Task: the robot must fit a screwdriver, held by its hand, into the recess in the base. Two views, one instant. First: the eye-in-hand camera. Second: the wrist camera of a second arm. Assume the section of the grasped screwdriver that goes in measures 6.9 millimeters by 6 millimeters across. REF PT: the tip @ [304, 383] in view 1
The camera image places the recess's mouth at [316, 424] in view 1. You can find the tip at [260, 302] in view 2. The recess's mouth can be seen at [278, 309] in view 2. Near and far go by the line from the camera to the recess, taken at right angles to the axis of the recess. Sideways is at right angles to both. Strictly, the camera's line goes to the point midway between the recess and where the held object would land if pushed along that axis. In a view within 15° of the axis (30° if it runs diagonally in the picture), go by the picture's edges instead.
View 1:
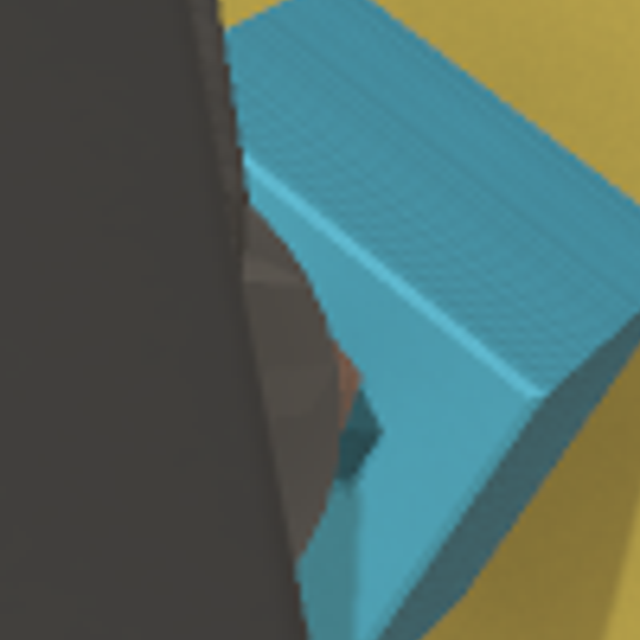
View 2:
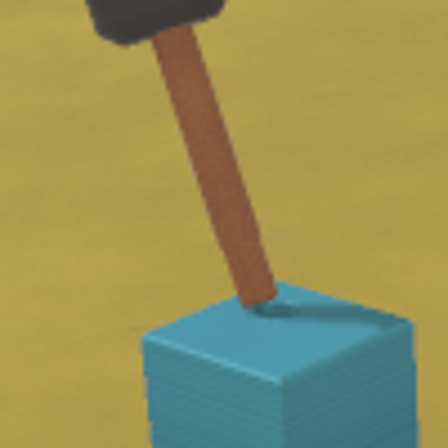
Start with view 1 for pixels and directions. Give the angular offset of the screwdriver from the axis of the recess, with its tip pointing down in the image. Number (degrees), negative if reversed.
+6

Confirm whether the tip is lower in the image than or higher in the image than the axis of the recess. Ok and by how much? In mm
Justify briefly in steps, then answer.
Tip at [304, 383], recess at [316, 424]
Gap along the axis ≈ 1.2 mm
Pushed straight in, it lands at [312, 377]
Its miss has a component of 40.2 px up in the image
Scale that way ≈ 18.31 px/mm
Offset = 40.2 / 18.31 = 2.2 mm
Answer: Higher, 2.2 mm

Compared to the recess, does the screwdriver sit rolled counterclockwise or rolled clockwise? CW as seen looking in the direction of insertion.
Counterclockwise

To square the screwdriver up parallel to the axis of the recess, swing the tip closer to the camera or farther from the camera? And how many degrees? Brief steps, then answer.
Tip at [304, 383]
10 mm back along its center line: [267, 386]
If it were straight, that would be at [228, 440]
The difference has a component of 56.1 px closer to the camera
At about 15.85 px/mm, that's 56.1 / 15.85 = 3.5 mm
Its rear end leans asin(3.5 / 10) = 20° that way, so its tip points farther from the camera
Answer: Closer, 20°
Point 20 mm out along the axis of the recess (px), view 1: [160, 547]
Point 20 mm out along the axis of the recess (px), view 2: [270, 186]
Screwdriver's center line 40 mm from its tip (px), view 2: [179, 57]
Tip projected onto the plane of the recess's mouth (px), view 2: [261, 309]

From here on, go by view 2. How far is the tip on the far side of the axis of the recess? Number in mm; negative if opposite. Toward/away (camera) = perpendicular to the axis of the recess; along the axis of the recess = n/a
+0.5
